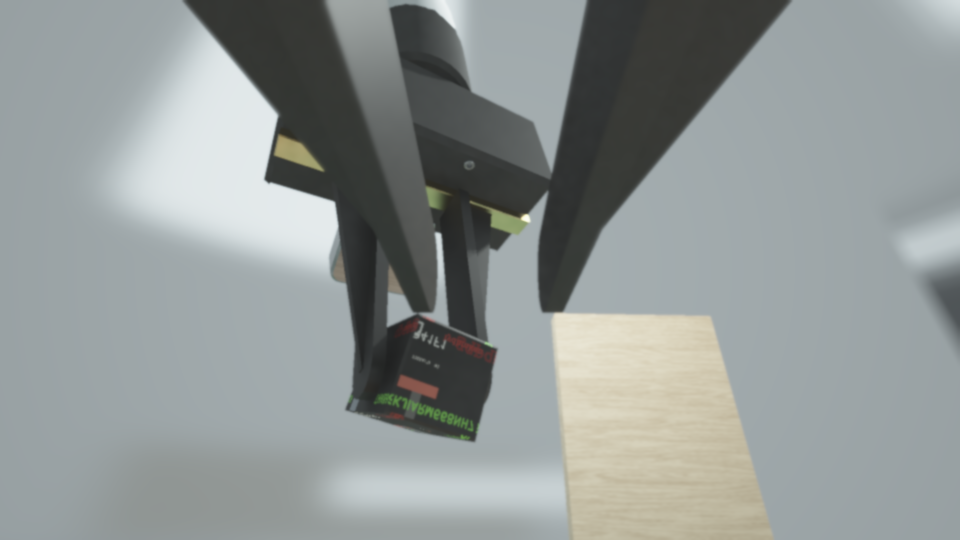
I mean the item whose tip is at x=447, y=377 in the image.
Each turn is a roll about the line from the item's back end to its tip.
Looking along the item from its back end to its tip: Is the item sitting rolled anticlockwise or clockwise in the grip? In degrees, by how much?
12° anticlockwise

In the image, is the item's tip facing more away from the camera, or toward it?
Toward
